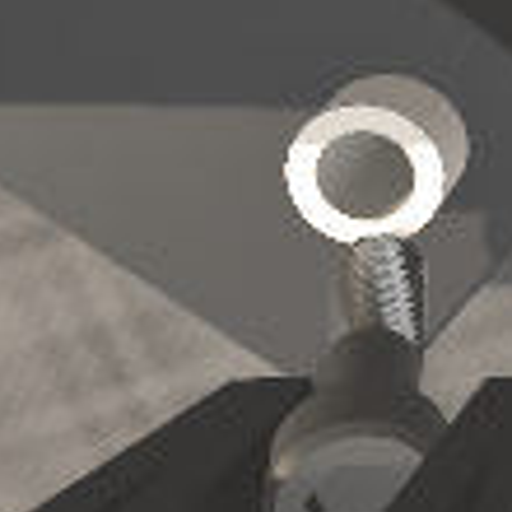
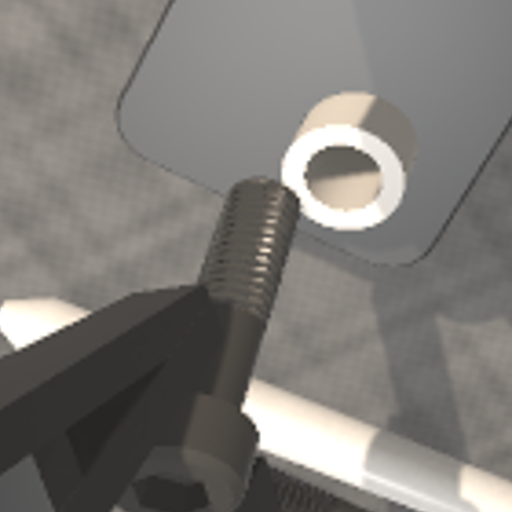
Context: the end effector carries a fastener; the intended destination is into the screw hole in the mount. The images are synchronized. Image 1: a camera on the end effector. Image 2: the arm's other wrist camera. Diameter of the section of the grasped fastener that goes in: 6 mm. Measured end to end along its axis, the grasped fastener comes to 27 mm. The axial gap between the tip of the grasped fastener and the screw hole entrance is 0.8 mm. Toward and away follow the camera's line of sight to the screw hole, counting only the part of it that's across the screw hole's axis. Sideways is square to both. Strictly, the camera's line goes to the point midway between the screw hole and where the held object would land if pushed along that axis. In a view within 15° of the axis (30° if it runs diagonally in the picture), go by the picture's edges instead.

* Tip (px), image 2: [264, 201]
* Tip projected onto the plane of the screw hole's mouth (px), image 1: [382, 267]
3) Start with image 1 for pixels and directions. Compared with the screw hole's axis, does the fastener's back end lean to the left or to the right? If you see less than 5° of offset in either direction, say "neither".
Right
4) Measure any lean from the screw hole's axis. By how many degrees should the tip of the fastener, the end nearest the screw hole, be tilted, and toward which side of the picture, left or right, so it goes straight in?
14° to the right
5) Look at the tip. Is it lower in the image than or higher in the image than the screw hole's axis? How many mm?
Lower, 6.5 mm
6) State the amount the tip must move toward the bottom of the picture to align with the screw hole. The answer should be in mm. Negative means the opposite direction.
-6.5
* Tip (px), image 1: [378, 272]
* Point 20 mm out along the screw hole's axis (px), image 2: [277, 324]
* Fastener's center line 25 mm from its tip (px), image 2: [181, 462]
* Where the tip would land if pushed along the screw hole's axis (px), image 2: [267, 195]
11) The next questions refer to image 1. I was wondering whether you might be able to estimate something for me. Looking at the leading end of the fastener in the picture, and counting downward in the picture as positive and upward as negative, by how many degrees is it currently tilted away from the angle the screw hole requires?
-2°
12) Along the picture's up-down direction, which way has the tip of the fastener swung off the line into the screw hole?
Upward
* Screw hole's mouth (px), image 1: [365, 176]
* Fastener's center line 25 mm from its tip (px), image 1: [360, 478]
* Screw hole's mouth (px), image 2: [343, 178]
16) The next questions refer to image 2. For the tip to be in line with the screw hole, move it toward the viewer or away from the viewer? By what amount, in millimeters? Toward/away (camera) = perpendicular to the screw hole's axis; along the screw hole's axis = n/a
Toward, 4.4 mm
